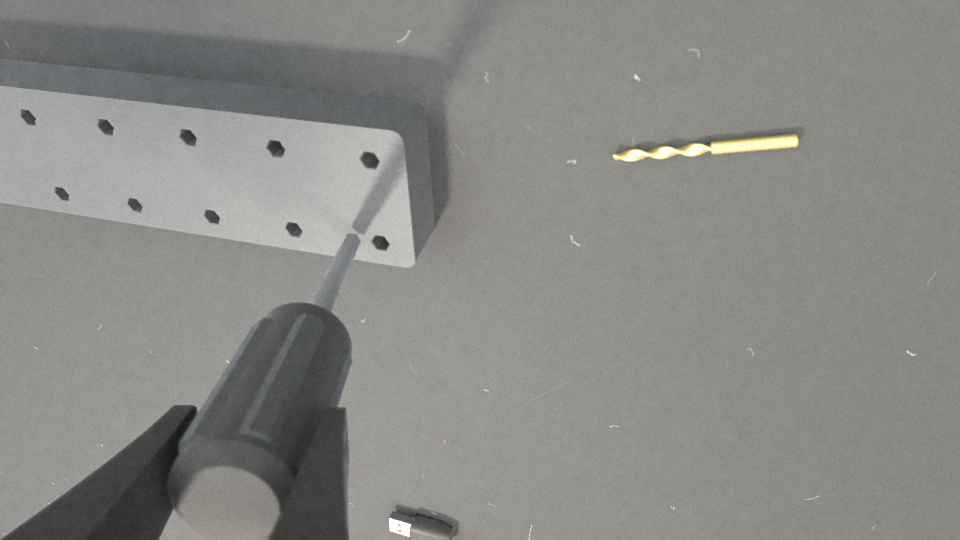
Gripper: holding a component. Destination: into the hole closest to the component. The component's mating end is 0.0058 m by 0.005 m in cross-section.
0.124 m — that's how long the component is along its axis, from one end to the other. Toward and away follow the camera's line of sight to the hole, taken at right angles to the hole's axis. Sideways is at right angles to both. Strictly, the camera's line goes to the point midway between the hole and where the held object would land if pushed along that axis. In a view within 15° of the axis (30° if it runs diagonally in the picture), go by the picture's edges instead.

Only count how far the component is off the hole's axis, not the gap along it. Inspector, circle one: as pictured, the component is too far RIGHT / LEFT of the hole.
Left
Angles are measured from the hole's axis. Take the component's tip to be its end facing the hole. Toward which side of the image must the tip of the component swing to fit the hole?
Right
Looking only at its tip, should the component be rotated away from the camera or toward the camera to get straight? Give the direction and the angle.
Toward the camera, 20.6°
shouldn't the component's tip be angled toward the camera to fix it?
yes
